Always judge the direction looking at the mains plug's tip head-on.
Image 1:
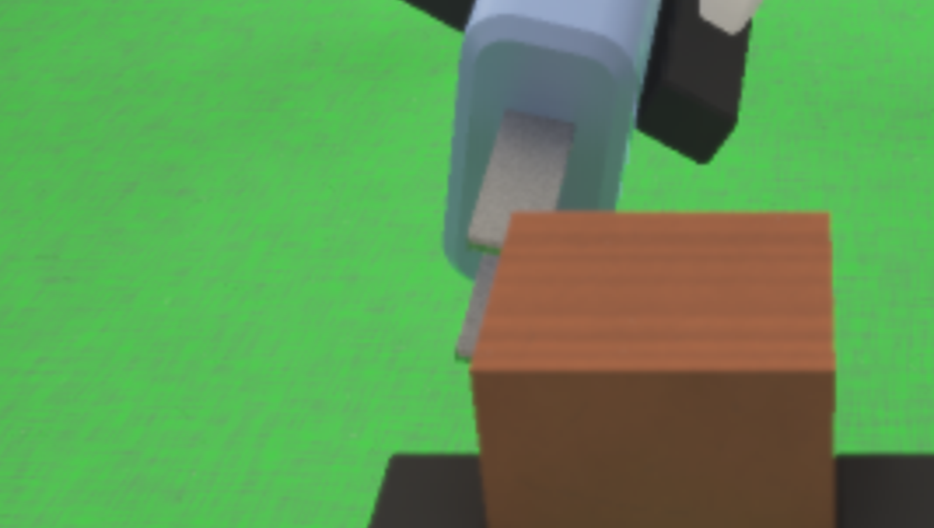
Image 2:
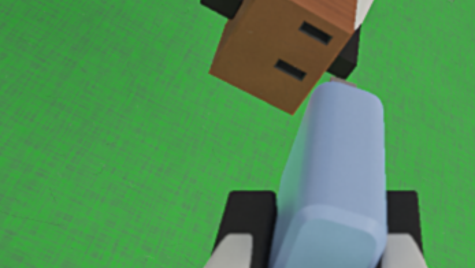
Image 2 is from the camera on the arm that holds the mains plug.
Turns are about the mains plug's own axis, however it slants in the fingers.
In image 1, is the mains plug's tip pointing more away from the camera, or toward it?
toward
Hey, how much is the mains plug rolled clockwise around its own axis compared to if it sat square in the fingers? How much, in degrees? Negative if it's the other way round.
-20
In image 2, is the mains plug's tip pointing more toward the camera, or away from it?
away
